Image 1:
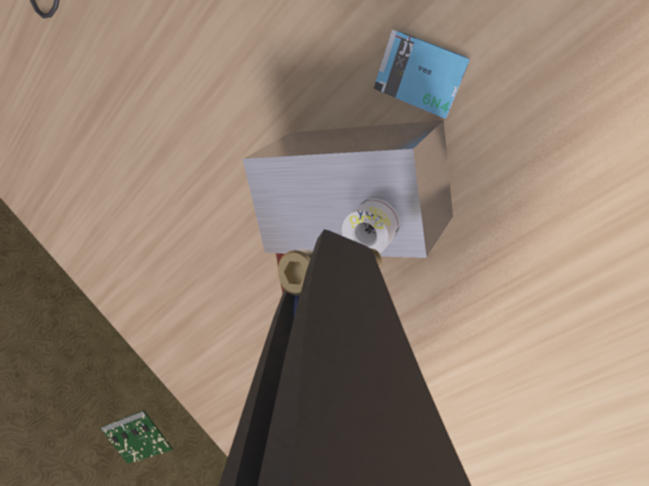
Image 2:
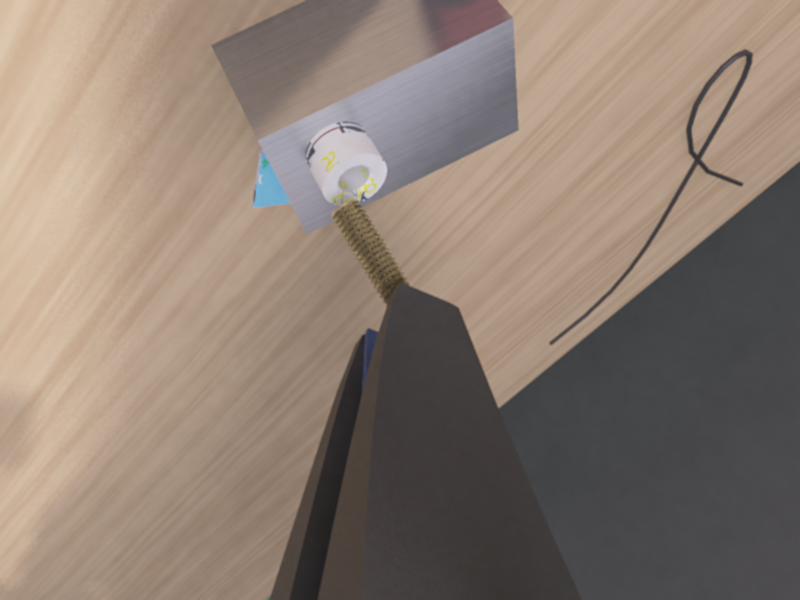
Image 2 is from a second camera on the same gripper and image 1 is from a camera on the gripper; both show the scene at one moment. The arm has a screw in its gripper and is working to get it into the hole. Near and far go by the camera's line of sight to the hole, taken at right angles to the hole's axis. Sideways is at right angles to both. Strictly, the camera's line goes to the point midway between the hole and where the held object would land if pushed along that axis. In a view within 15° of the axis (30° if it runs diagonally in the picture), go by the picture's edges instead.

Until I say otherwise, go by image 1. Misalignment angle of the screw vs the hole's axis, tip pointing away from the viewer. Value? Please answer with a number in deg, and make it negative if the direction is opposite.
12

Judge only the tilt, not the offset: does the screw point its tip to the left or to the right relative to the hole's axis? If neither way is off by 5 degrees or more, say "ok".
right

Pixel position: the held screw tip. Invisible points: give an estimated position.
(372, 259)

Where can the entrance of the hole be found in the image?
(364, 234)

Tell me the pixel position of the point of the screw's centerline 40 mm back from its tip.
(307, 270)

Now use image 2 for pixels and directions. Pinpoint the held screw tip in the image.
(344, 208)

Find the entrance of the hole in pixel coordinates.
(355, 180)

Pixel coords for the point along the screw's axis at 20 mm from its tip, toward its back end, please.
(387, 277)

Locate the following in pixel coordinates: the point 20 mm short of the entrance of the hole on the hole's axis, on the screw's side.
(387, 236)

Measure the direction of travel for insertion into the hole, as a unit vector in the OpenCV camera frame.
[-0.42, -0.76, 0.50]

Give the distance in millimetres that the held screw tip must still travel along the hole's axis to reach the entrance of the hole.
10.4 mm

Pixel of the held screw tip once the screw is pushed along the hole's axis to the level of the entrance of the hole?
(328, 179)

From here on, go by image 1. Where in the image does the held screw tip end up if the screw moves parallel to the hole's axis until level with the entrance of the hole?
(382, 246)
